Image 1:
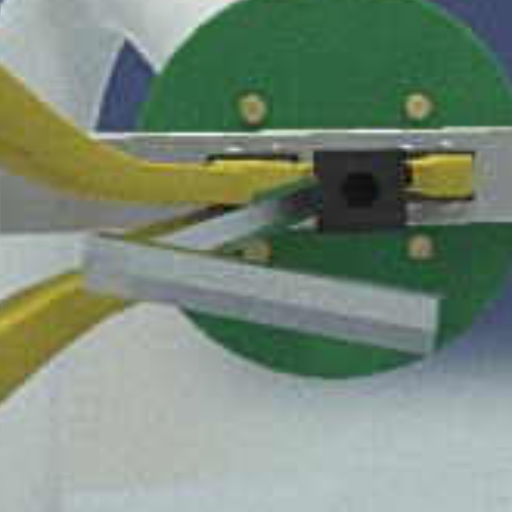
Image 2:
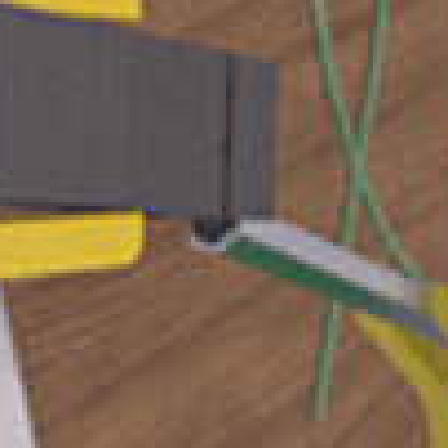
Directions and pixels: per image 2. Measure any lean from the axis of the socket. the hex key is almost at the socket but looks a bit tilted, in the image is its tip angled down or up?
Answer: its tip is angled up.

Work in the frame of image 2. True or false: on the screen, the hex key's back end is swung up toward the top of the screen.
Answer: False

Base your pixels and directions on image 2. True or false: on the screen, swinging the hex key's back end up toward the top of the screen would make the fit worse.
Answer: False

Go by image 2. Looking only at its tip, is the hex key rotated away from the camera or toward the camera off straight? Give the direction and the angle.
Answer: Toward the camera, 3°

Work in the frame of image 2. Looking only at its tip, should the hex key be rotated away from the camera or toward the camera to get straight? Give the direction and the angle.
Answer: Away from the camera, 3°

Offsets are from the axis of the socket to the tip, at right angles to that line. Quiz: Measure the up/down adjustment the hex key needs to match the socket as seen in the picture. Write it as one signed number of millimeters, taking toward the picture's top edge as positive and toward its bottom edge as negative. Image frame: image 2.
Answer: +6 mm

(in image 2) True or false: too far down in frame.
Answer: True
